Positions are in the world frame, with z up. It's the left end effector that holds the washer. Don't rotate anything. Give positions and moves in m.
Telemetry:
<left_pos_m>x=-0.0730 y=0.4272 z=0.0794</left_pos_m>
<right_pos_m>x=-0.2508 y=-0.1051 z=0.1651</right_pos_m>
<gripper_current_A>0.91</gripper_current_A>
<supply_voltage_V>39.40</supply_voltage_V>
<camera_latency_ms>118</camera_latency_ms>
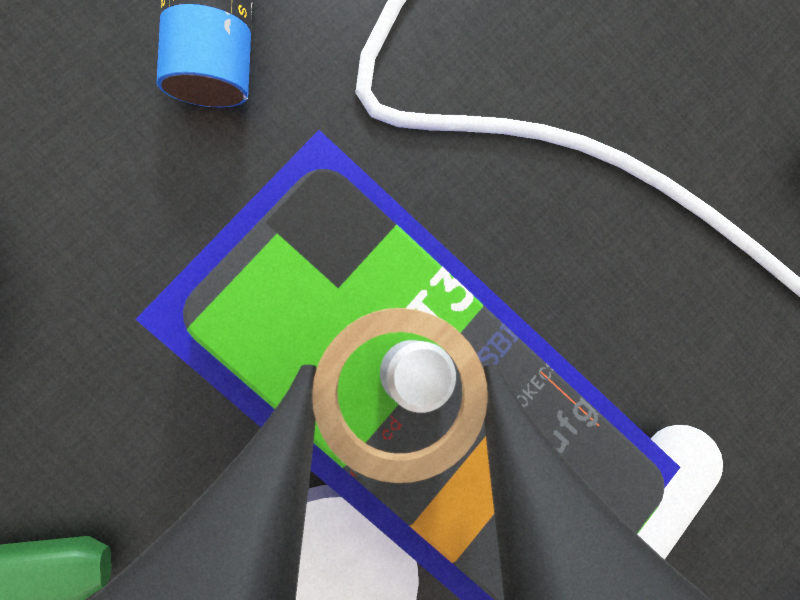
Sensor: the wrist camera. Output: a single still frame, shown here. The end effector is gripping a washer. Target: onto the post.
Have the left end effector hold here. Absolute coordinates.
x=-0.0730 y=0.4272 z=0.0794
